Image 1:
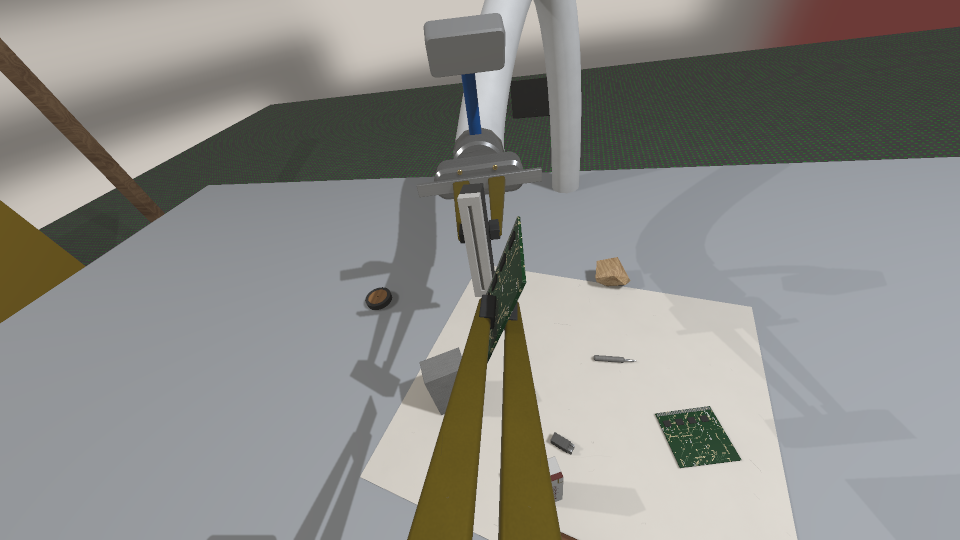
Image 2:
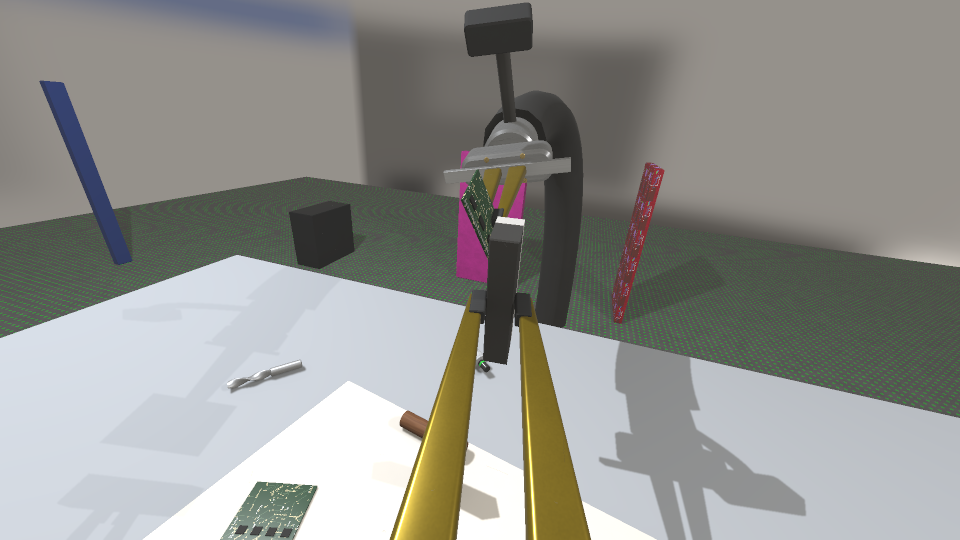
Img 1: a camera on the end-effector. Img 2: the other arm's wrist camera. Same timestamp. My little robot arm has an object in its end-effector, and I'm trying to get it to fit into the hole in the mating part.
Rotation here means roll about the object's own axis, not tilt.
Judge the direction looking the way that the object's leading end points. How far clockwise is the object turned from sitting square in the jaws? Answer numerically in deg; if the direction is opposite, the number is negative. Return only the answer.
14
